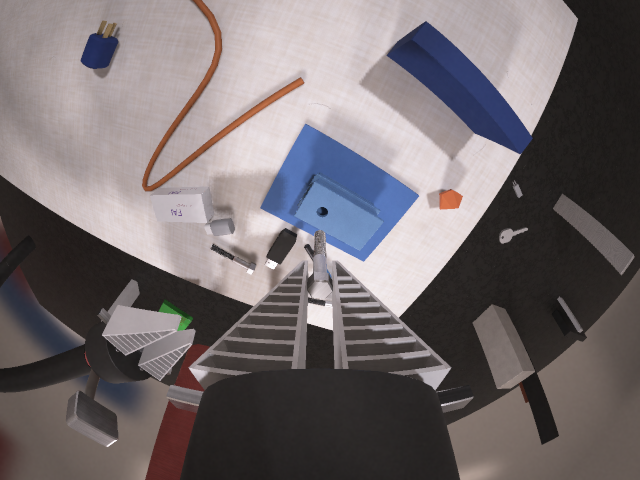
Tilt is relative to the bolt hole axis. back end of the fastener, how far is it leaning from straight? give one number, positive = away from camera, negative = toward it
-3°
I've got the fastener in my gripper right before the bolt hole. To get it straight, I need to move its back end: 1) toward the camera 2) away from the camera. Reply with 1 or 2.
2
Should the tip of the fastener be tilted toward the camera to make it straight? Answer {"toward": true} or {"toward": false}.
{"toward": true}
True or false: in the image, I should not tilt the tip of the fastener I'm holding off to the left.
True
